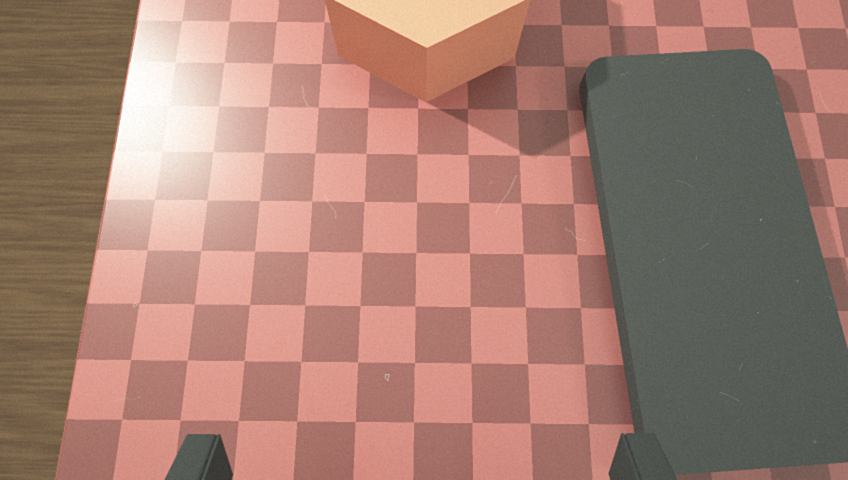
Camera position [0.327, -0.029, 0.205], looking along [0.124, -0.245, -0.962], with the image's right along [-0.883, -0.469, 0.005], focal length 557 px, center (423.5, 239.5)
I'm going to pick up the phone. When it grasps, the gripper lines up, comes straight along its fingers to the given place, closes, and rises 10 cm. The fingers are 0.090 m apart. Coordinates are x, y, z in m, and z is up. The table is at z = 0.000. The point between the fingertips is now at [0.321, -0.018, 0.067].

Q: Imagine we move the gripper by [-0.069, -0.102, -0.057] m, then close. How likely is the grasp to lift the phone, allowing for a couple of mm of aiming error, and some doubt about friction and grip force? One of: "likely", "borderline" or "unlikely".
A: likely
